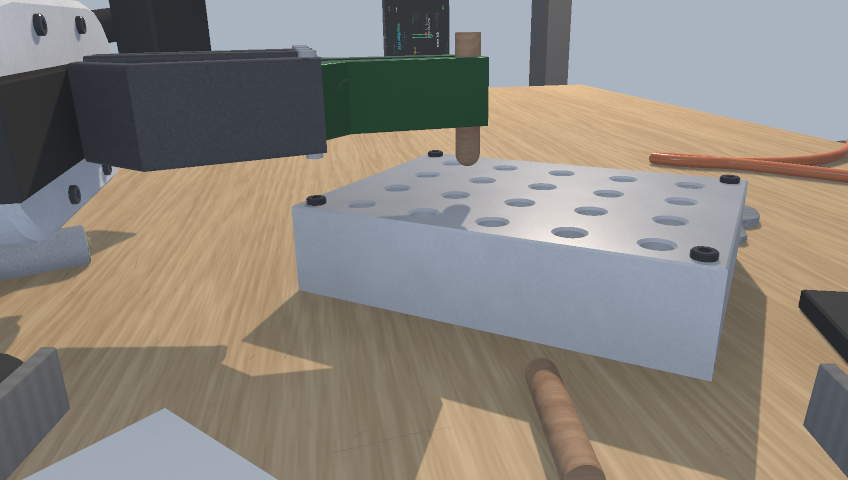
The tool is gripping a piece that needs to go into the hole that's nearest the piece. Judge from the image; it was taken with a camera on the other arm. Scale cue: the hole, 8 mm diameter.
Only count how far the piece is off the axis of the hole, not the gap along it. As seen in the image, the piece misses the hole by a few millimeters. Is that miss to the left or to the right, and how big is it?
To the right, 3.8 mm
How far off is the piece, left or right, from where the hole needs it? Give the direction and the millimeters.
3.8 mm right
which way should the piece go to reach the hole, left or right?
left
